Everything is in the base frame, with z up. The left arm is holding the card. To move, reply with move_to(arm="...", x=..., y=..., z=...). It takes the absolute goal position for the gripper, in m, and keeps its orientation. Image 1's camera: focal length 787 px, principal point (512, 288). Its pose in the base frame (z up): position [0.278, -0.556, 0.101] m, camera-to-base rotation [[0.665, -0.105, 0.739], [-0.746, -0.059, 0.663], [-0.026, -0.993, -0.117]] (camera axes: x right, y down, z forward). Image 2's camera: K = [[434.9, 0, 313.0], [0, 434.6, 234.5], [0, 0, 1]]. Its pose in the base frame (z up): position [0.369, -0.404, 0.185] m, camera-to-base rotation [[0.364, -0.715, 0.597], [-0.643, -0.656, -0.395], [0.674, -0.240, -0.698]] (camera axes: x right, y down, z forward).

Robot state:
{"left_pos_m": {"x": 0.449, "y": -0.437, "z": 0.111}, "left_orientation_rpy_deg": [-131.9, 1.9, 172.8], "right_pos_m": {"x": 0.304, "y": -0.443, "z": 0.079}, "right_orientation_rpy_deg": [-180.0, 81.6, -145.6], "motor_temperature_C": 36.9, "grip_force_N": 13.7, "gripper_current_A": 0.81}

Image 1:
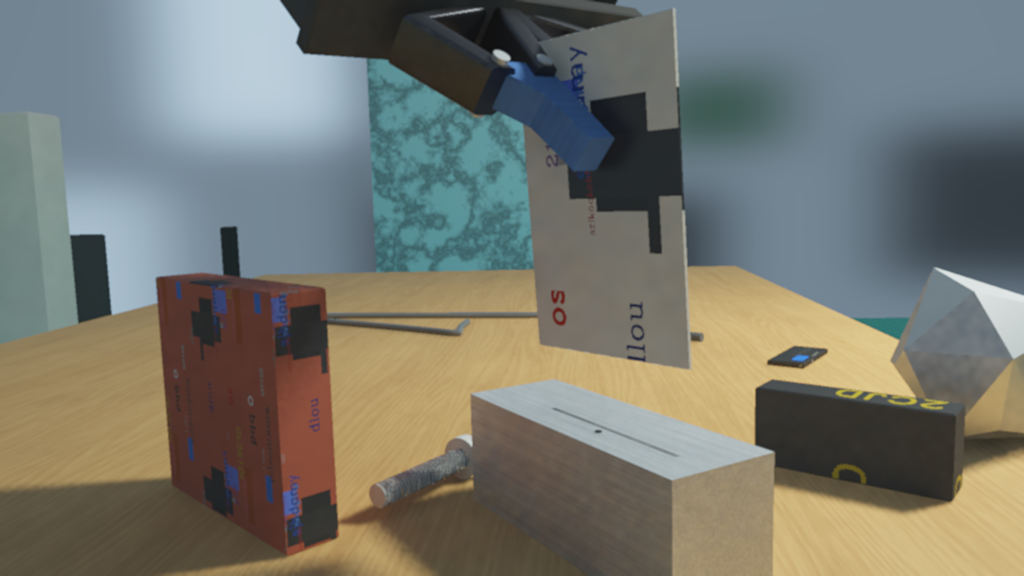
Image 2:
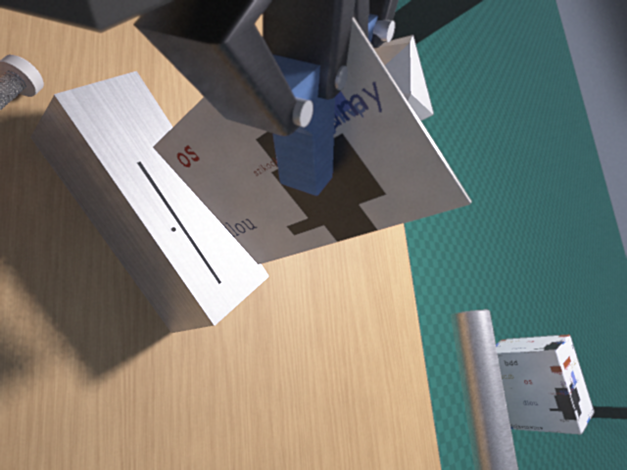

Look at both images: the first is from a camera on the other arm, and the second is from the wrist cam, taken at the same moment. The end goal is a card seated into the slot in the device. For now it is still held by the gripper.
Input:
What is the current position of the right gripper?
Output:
{"x": 0.304, "y": -0.443, "z": 0.079}
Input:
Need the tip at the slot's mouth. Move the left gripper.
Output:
move_to(arm="left", x=0.449, y=-0.437, z=0.090)
